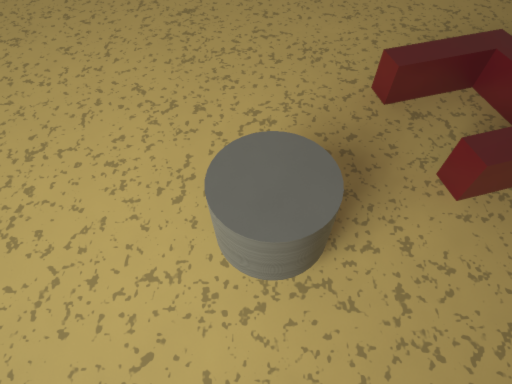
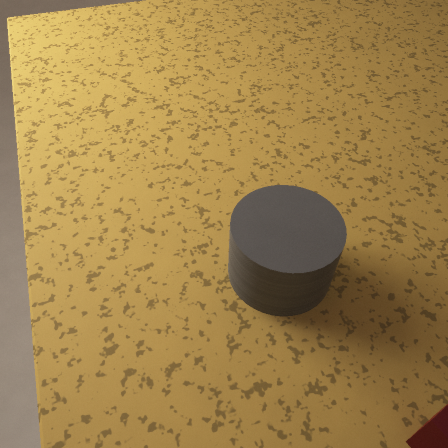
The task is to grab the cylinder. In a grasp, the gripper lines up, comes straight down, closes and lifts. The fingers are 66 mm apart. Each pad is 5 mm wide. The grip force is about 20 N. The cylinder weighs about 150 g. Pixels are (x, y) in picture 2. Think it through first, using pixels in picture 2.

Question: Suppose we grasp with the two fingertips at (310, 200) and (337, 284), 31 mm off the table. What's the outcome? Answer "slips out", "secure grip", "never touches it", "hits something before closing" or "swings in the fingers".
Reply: Way in: clear.
The fingers overlap it by 15 mm from their tips.
They meet a corner or a slope.
That's too steep for friction to hold.
Answer: slips out
